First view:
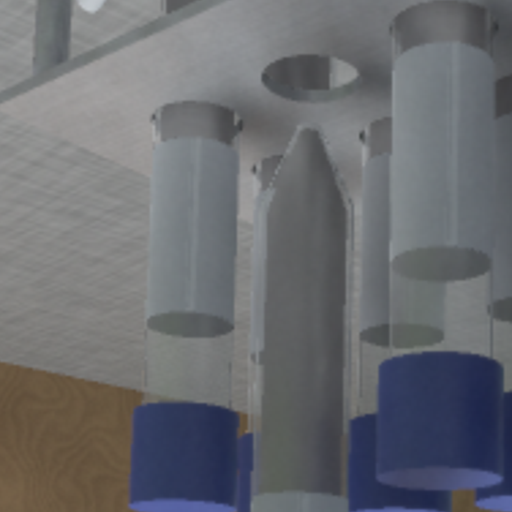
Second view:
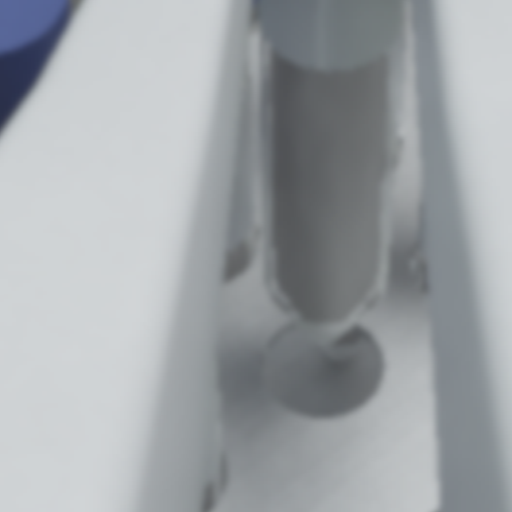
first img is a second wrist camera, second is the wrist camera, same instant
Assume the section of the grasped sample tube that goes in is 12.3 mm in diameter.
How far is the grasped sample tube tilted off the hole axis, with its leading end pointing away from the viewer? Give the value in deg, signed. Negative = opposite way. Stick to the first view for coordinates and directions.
0
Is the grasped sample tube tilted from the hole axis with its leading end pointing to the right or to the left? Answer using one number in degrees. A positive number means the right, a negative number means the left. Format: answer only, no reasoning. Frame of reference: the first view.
0
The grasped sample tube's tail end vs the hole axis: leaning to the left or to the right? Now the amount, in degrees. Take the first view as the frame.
0 deg
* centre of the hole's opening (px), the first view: (311, 79)
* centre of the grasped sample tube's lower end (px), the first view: (309, 127)
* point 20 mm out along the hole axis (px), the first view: (307, 222)
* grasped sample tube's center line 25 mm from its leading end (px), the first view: (304, 308)
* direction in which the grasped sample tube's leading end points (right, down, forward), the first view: [0.02, -0.99, 0.14]
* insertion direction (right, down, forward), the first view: [0.02, -0.99, 0.14]
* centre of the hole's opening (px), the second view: (322, 365)
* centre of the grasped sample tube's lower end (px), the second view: (324, 332)
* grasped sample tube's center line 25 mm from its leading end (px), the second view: (327, 191)
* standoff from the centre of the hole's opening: 6.7 mm
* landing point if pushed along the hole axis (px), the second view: (323, 365)
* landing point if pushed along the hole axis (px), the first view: (310, 79)
